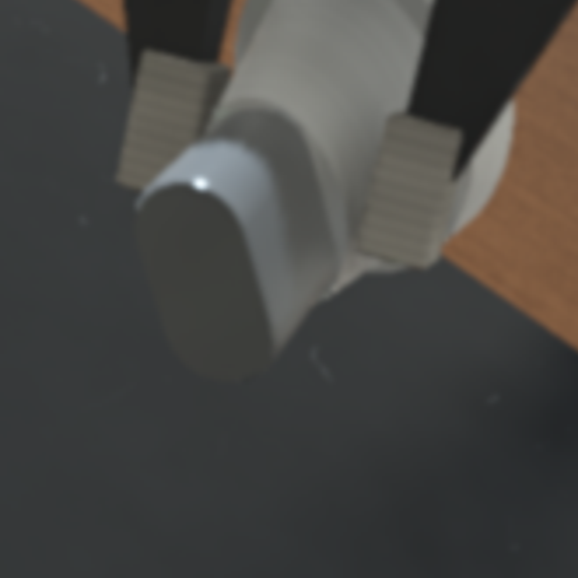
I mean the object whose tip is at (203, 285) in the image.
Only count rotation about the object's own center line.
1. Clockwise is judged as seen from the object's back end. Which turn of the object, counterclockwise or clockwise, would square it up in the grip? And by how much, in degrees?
Counterclockwise, 24°
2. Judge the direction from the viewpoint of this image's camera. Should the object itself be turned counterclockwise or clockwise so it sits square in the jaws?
Clockwise
